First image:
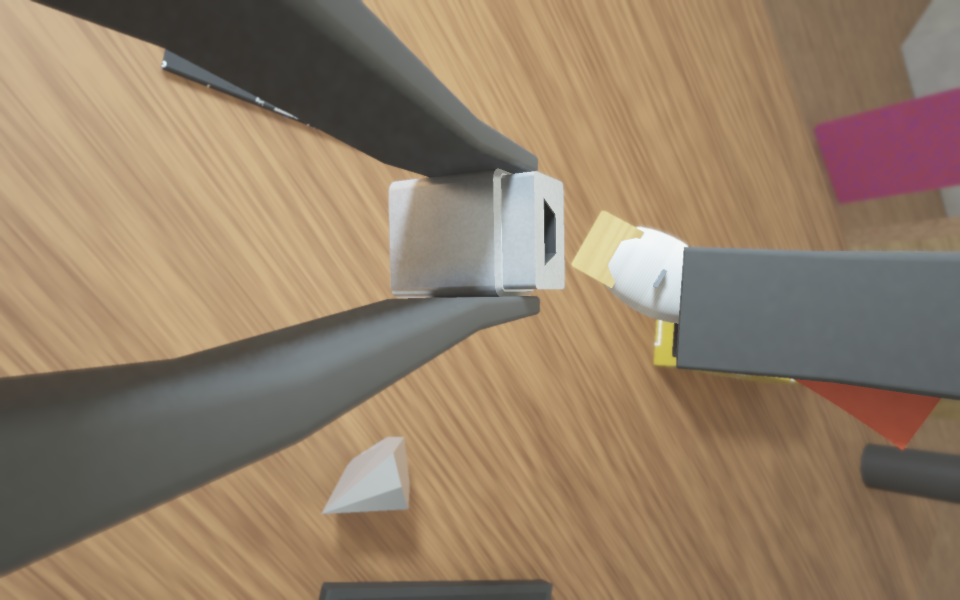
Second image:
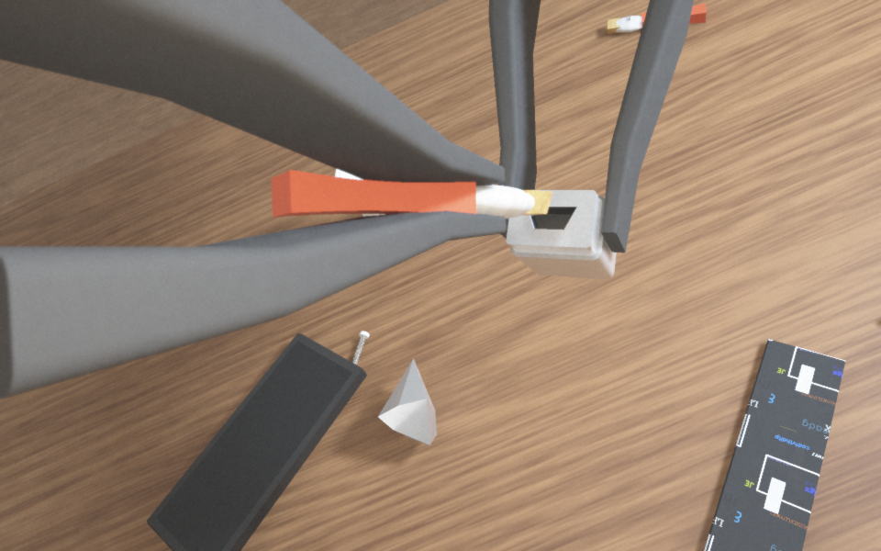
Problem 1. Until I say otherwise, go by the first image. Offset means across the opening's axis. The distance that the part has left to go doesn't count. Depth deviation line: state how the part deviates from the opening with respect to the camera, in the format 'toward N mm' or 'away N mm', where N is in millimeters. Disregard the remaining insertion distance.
toward 1.2 mm

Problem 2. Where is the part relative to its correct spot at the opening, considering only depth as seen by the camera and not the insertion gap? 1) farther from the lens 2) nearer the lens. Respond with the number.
2

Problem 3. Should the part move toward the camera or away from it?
away

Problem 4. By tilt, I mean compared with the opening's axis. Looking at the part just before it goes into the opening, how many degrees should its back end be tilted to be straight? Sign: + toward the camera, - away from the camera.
+14°

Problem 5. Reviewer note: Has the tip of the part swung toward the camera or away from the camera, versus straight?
The tip has swung 14° toward the camera.

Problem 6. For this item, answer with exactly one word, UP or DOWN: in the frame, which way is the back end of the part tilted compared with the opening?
DOWN

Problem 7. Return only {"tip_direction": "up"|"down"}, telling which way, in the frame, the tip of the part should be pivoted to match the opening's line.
{"tip_direction": "down"}

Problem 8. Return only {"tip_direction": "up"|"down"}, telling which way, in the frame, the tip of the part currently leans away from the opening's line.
{"tip_direction": "up"}

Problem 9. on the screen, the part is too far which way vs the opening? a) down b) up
a

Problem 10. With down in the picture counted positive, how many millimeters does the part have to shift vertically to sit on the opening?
-1.5 mm

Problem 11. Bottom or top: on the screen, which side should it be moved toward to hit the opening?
top
